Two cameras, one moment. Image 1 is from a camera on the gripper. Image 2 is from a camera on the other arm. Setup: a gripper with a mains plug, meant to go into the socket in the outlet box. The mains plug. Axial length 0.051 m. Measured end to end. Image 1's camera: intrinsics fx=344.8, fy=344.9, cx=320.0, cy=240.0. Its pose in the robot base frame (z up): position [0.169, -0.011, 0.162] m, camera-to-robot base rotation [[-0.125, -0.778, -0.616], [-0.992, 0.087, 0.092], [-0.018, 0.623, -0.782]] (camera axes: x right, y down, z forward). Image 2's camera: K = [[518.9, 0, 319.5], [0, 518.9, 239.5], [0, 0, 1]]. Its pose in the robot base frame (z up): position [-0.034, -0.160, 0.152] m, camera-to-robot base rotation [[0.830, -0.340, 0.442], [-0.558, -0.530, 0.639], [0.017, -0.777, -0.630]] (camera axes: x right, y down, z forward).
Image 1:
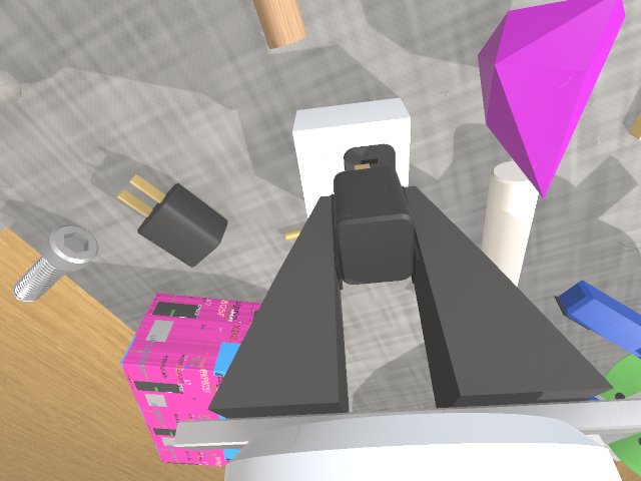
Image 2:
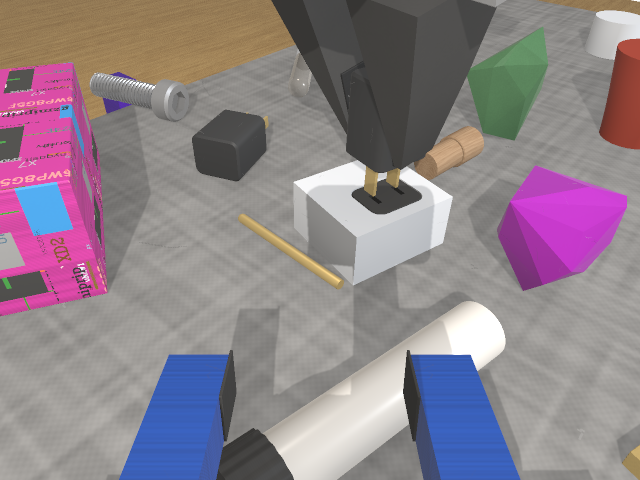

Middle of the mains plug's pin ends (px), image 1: (362, 179)
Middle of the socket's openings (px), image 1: (369, 175)
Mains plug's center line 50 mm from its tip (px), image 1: (375, 251)
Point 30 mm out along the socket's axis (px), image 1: (377, 213)
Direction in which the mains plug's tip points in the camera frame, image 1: [0.02, -0.61, 0.79]
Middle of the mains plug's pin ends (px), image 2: (380, 188)
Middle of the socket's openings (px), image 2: (386, 194)
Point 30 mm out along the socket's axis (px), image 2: (393, 132)
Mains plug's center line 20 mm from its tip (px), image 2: (386, 148)
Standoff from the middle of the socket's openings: 1.4 mm
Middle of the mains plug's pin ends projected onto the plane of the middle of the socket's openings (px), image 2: (380, 191)
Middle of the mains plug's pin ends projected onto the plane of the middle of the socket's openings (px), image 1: (362, 177)
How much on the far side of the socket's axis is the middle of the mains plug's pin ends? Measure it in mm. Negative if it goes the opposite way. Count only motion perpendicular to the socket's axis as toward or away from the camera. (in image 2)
+1.9
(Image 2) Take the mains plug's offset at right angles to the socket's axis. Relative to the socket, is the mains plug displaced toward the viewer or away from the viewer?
Away from the viewer
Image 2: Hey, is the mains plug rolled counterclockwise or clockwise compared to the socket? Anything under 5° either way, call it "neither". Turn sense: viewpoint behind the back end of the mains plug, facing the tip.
neither
